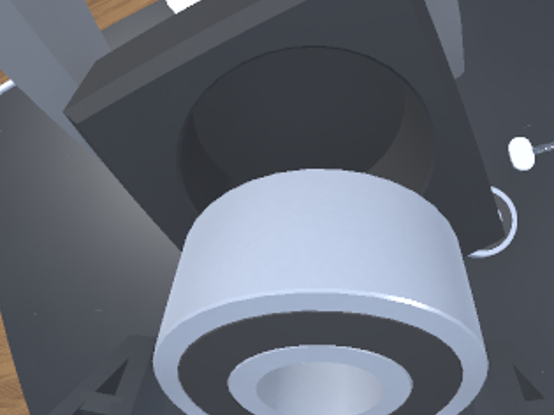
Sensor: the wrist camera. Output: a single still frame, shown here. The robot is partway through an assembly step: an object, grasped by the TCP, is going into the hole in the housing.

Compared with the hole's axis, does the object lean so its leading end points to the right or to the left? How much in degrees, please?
Right, 7°
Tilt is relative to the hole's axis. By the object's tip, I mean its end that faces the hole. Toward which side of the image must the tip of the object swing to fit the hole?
Left
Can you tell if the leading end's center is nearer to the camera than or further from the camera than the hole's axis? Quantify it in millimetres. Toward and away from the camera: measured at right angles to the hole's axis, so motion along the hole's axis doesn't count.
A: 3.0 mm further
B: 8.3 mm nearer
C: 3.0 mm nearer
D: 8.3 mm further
D
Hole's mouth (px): (308, 169)
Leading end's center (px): (321, 280)
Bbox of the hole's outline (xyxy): [179, 49, 432, 258]
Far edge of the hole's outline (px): (321, 257)
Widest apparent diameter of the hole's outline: 255 px
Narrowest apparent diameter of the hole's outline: 208 px
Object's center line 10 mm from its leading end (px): (320, 335)
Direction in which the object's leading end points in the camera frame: [0.02, -0.53, 0.85]
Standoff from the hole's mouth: 16.9 mm
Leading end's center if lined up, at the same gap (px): (319, 241)
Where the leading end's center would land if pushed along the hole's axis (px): (311, 207)
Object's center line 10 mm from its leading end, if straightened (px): (329, 335)
